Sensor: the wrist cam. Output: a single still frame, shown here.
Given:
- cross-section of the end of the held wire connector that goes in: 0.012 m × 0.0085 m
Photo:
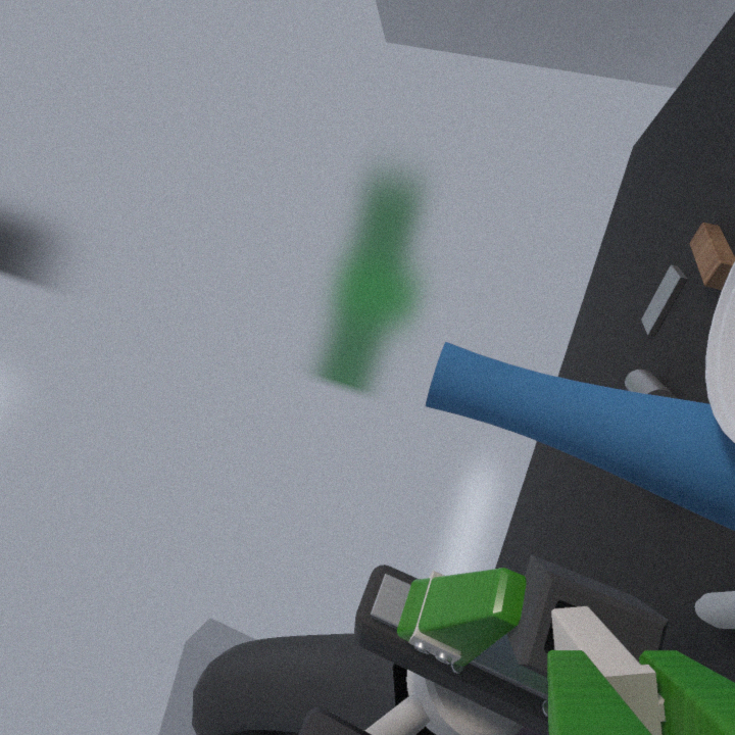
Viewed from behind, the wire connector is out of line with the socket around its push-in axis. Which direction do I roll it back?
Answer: Clockwise
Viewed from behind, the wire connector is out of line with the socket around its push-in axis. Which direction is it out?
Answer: Counterclockwise
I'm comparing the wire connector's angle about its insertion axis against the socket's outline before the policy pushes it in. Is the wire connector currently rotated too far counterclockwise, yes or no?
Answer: Yes.
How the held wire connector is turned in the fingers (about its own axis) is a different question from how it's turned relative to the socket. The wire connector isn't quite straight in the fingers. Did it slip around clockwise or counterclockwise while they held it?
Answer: It slipped around counterclockwise, 5.0 degrees.
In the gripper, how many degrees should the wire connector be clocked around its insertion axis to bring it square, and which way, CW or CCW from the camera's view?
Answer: 5.0° CW
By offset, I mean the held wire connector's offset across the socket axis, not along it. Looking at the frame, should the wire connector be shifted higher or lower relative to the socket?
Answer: Lower
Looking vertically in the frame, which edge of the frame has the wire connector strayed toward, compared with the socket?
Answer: The top edge
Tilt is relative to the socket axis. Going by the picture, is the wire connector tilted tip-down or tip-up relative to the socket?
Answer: tip-up
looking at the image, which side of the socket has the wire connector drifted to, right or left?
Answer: left
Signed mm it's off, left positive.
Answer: 2 mm
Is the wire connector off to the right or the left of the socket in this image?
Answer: The left
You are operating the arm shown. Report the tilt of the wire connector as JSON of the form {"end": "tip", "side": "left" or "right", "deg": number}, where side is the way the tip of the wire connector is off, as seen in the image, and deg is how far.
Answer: {"end": "tip", "side": "left", "deg": 7.8}
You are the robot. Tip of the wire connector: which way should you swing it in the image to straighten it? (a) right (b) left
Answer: a
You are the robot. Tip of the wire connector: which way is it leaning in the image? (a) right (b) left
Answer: b
